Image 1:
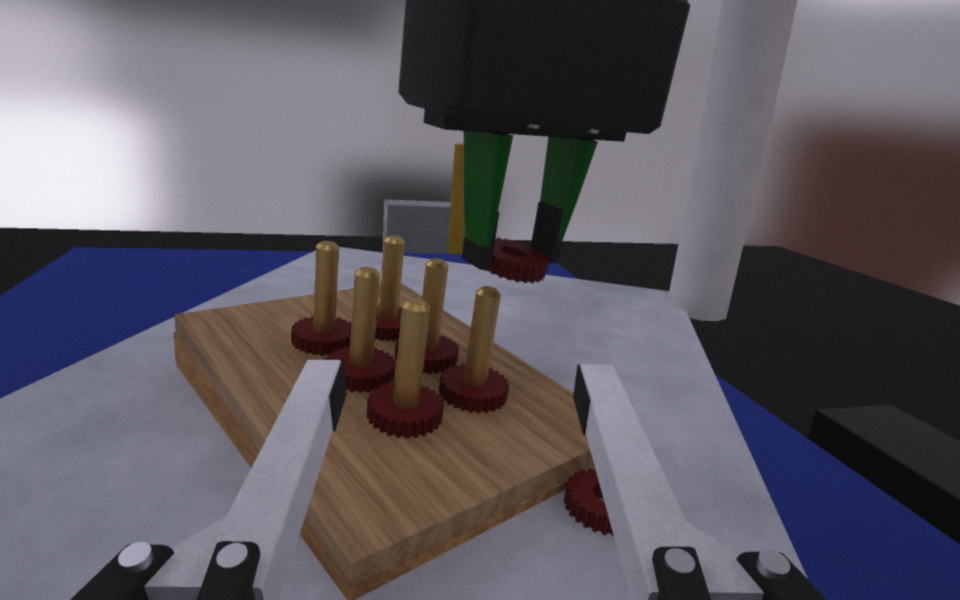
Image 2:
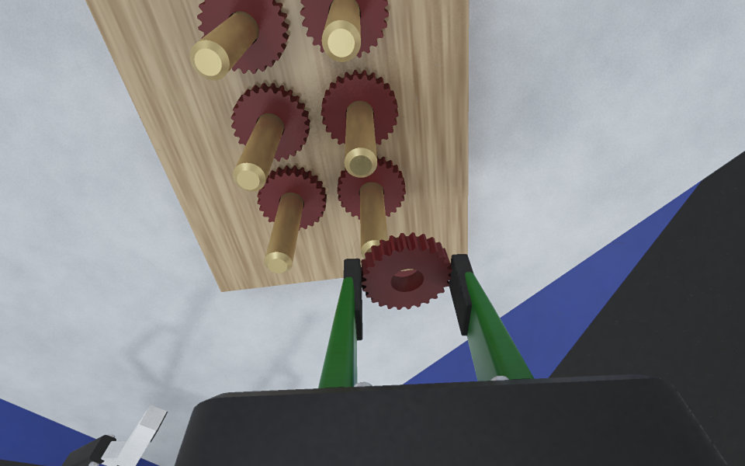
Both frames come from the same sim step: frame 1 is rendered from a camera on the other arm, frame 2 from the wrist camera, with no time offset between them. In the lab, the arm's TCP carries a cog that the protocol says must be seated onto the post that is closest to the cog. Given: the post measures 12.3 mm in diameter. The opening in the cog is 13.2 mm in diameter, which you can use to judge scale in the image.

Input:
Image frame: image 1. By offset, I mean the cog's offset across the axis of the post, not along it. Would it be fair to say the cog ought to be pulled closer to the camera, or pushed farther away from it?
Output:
pulled
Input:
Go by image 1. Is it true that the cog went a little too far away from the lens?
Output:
Yes
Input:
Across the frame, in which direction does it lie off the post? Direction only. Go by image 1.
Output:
right
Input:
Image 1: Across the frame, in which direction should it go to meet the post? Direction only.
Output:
left
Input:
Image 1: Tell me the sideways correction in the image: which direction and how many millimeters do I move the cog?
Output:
Left, 8 mm
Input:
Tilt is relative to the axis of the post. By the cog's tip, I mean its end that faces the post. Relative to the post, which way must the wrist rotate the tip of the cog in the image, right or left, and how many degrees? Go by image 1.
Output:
Right, 7 degrees
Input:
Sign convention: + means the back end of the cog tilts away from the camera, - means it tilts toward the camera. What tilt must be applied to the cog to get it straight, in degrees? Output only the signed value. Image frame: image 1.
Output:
+2
